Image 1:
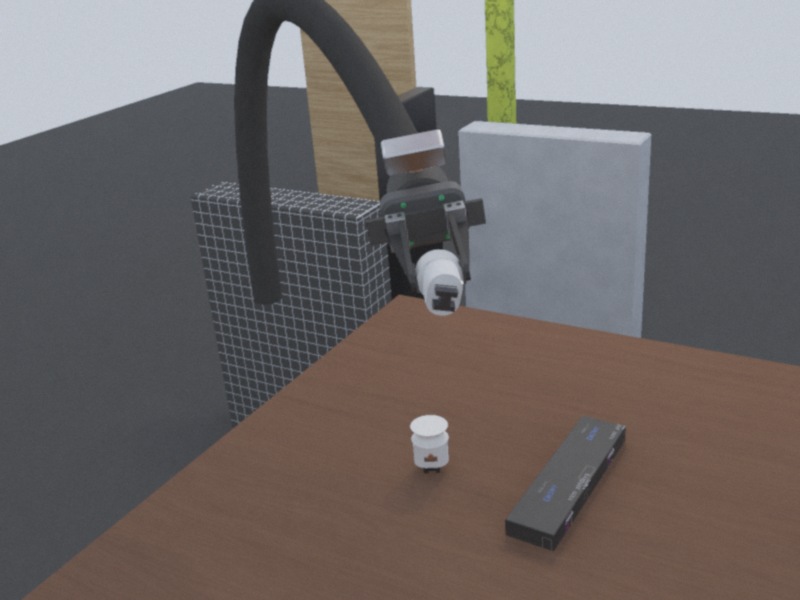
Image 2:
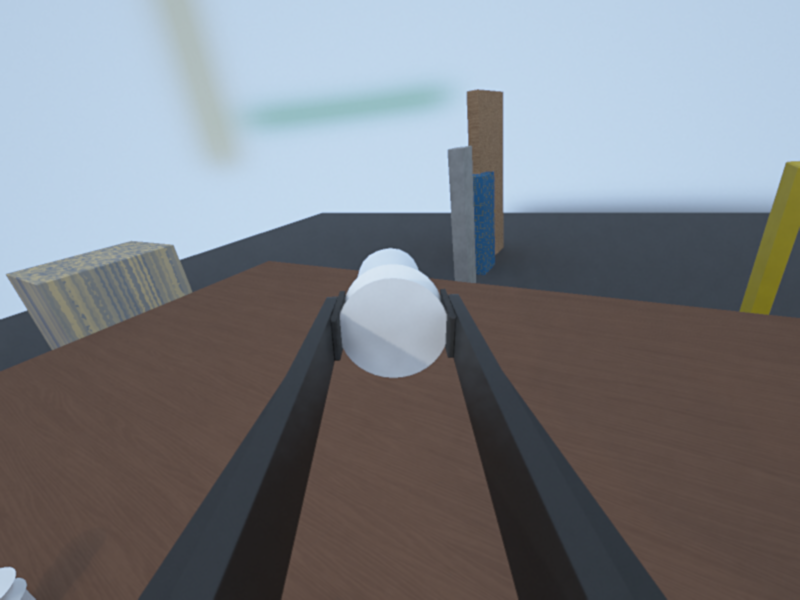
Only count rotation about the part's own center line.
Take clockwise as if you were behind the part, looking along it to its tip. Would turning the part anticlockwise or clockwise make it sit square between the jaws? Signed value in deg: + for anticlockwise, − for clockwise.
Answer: -18

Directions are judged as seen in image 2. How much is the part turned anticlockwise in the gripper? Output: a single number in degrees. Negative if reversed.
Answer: 18

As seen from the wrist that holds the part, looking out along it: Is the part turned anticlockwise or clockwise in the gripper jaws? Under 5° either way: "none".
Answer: anticlockwise
